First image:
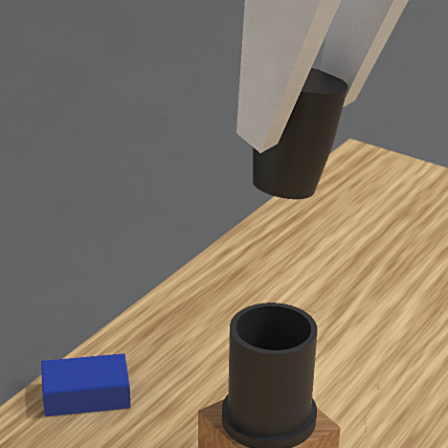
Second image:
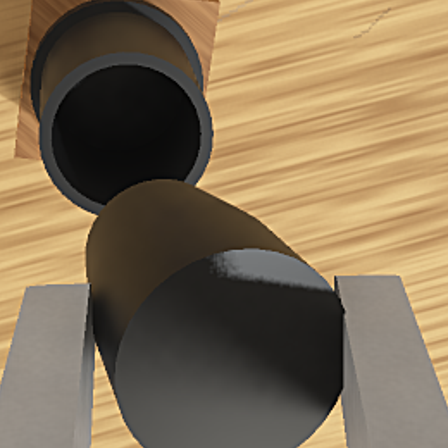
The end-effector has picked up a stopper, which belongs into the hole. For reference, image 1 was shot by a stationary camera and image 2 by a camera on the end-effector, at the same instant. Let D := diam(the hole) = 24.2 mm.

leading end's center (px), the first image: [283, 186]
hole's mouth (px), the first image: [273, 327]
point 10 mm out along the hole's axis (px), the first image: [274, 301]
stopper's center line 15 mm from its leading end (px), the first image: [292, 138]
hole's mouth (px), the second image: [126, 137]
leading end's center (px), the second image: [158, 249]
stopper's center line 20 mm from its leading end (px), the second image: [201, 314]
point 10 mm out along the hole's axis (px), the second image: [129, 155]
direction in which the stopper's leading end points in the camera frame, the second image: [-0.28, -0.28, 0.92]
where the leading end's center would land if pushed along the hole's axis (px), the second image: [135, 136]
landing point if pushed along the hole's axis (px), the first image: [276, 325]
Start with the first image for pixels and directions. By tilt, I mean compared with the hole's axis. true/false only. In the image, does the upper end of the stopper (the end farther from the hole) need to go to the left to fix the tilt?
true
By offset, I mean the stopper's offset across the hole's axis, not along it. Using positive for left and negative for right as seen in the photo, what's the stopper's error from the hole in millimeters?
-1 mm
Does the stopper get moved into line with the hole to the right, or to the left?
left
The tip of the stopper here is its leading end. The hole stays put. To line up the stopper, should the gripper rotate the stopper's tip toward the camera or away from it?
Rotate the tip 7° away from the camera.
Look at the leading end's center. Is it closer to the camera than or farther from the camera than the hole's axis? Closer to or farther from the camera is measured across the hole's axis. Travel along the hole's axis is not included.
farther
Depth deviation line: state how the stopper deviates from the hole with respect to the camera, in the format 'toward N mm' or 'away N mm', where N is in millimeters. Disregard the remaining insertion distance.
away 1 mm
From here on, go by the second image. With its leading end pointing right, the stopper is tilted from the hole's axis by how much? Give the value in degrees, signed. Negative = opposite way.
-10
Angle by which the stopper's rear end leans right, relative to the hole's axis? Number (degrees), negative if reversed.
+10
